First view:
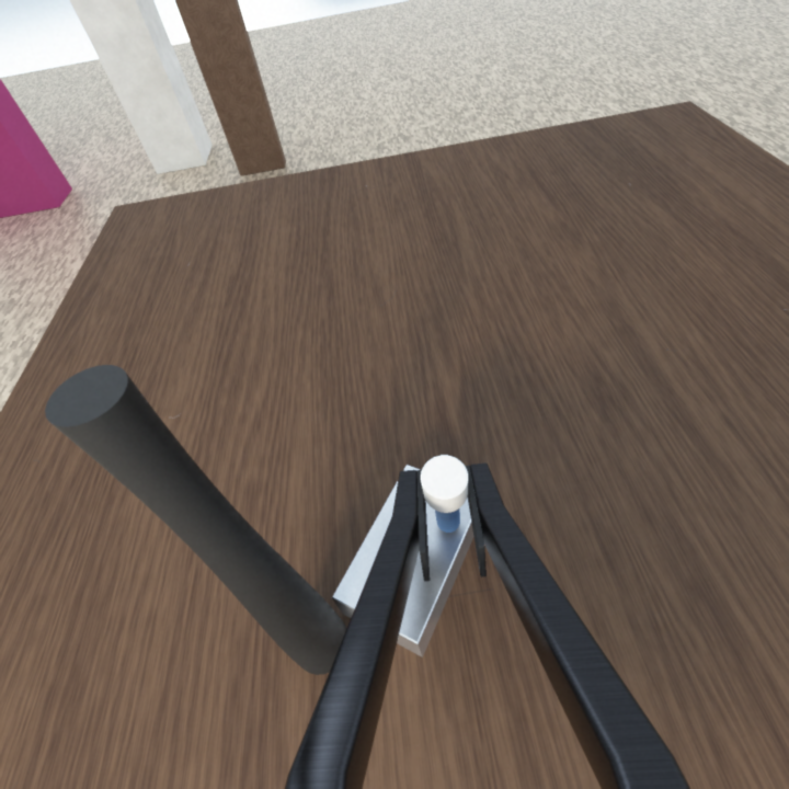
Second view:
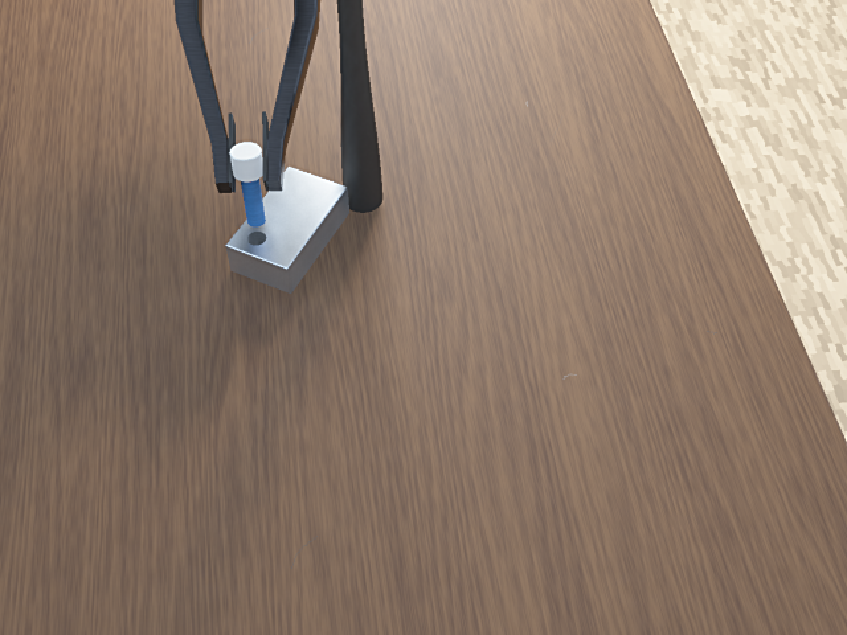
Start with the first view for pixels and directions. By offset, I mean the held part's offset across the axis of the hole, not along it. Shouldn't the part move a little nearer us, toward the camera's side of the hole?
No

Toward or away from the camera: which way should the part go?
Away from the camera

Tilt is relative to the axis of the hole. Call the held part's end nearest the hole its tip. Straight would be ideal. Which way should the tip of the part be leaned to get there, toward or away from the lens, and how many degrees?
Toward the lens, 7°

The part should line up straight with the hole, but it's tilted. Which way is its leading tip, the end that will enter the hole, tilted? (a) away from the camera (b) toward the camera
a
